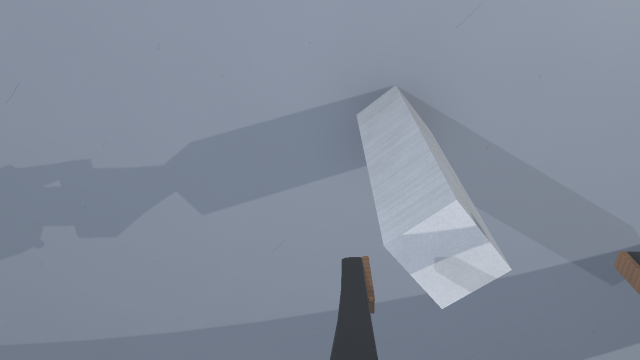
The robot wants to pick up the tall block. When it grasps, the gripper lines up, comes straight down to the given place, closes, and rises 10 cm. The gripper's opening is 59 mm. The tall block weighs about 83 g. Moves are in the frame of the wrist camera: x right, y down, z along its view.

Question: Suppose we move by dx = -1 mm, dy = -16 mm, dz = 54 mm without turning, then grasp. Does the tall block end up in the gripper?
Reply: Yes.

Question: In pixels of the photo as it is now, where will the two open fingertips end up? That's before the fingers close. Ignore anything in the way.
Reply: [350, 191] and [515, 187]

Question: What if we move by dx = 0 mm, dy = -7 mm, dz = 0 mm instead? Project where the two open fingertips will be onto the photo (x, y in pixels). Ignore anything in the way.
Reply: [368, 233] and [615, 228]
